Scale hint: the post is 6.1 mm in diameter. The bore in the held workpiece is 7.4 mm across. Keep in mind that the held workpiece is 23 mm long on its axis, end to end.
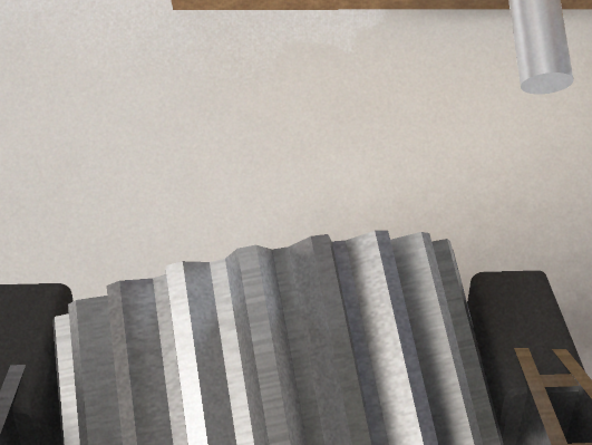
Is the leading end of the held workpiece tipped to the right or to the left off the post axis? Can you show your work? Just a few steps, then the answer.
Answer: Leading end at (260, 292)
10 mm back along its center line: (274, 373)
If it were straight, that would be at (260, 374)
The difference has a component of 13.1 px to the right
At about 8.1 px/mm, that's 13.1 / 8.1 = 1.6 mm
Its back end leans asin(1.6 / 10) = 9° that way, so its leading end points to the left
Answer: Left
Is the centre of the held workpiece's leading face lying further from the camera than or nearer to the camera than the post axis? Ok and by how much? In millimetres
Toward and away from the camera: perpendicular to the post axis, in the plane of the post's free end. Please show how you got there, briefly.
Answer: Leading end at (260, 292), post at (546, 83)
Gap along the axis ≈ 19.9 mm
Pushed straight on, it lands at (259, 145)
Its miss has a component of 40.9 px further from the camera
Scale that way ≈ 2.97 px/mm
Offset = 40.9 / 2.97 = 13.8 mm
Answer: Further, 13.8 mm
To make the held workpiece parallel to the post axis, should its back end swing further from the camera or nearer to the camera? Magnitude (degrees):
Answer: Nearer, 1°
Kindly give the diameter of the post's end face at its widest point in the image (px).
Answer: 53 px
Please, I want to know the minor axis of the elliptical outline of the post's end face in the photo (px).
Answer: 20 px
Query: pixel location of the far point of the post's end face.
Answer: (543, 94)
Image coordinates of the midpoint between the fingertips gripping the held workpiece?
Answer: (275, 319)
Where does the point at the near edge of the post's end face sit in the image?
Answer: (550, 72)
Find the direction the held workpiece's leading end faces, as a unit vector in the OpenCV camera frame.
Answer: [-0.20, -0.91, 0.37]
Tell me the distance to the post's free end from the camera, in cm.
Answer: 10.2 cm
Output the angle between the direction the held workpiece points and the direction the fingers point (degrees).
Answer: 36°
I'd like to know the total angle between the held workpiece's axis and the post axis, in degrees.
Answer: 9°
